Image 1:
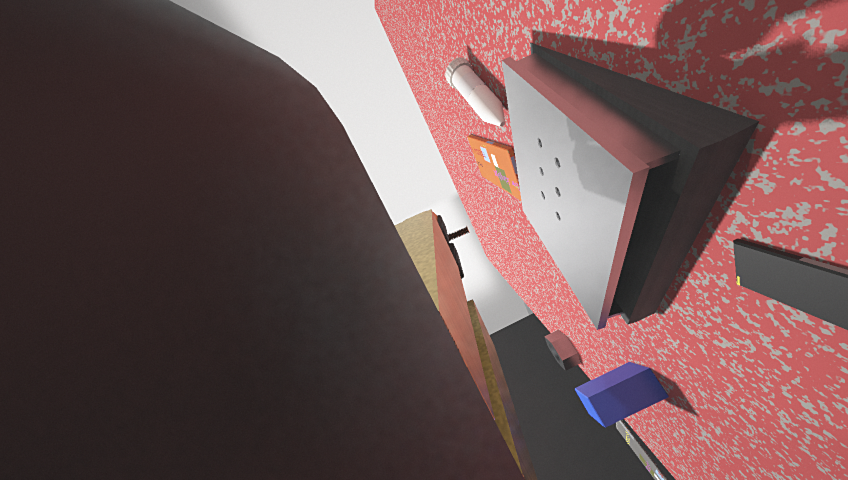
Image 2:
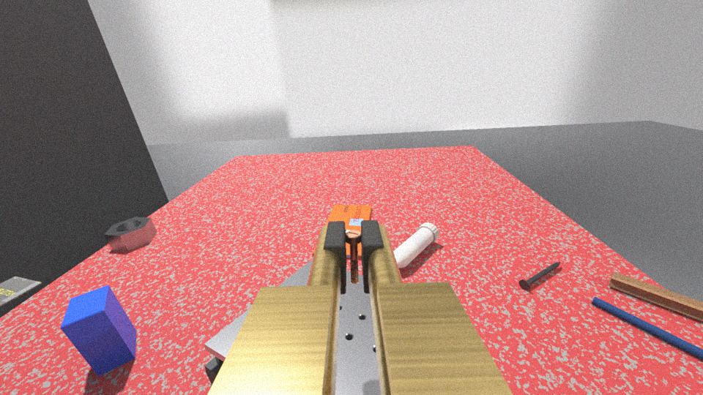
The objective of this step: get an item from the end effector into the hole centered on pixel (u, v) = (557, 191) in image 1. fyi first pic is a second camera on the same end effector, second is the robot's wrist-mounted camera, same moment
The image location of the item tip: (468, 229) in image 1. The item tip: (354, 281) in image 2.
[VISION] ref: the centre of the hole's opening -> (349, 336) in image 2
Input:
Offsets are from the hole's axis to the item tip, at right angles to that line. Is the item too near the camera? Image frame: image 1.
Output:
Yes
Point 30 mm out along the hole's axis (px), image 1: (498, 214)
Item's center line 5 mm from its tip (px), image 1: (458, 233)
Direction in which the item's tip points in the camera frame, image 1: [0.91, -0.39, -0.15]
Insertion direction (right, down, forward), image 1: [0.92, -0.36, -0.14]
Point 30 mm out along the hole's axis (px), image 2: (349, 294)
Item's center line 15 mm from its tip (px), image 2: (353, 254)
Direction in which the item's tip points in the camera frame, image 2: [0.03, 0.95, 0.32]
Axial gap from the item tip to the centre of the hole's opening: 46.8 mm
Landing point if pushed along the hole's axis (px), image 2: (353, 353)
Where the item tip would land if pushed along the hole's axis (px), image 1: (567, 191)
